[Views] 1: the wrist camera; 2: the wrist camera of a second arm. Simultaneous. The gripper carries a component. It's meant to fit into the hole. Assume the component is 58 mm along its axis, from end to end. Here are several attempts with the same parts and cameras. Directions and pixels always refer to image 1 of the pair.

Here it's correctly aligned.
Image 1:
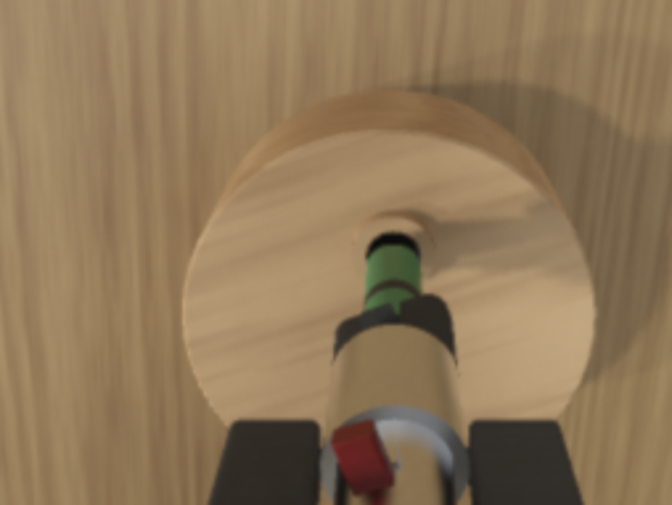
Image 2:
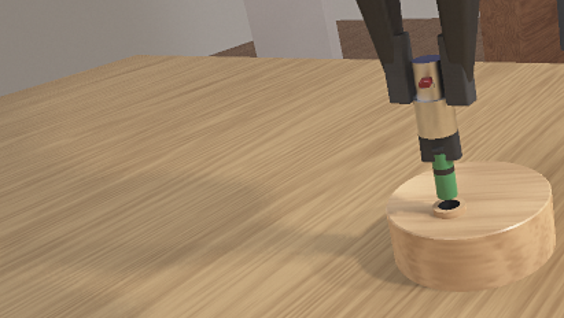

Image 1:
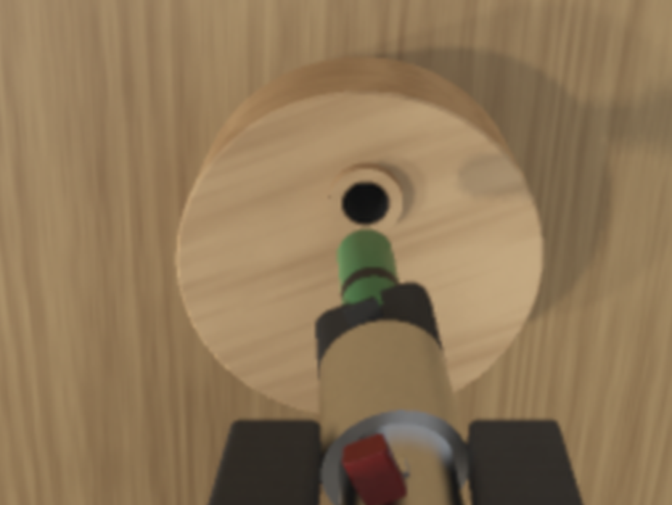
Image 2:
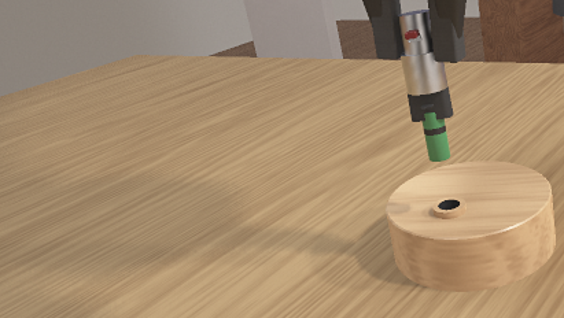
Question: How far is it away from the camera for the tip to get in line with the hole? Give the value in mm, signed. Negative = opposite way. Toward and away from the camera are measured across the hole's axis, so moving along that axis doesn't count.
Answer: 2.5

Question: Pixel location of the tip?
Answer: (364, 251)

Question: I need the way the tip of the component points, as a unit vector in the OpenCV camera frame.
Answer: [-0.10, -0.33, 0.94]

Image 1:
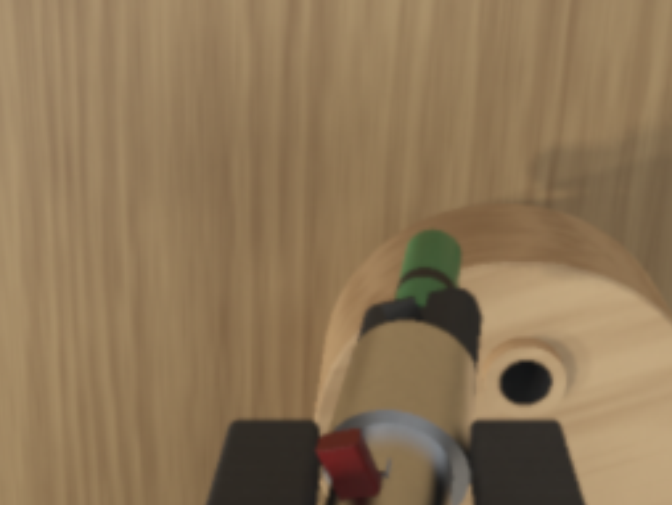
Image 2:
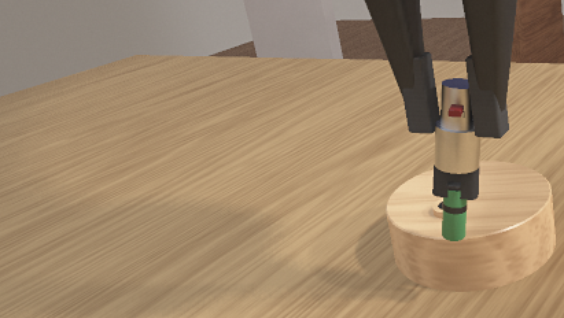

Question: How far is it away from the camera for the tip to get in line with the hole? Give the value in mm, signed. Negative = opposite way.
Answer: 28.5

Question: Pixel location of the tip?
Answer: (434, 252)

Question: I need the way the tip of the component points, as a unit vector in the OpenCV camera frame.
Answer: [0.16, -0.33, 0.93]

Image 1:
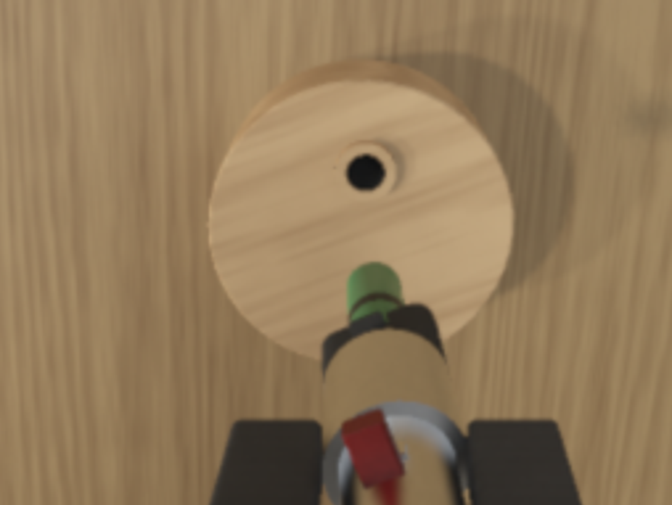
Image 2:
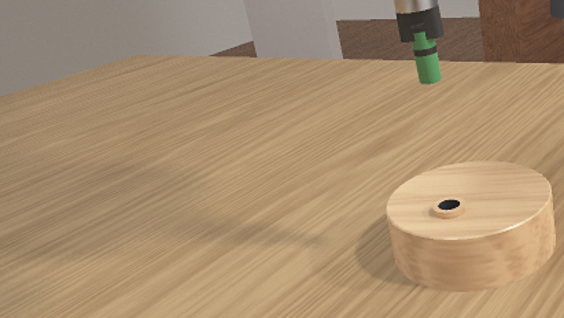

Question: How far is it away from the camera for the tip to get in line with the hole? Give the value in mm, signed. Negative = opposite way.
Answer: 0.0

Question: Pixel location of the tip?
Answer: (373, 286)

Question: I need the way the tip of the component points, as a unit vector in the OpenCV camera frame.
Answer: [-0.07, -0.19, 0.98]
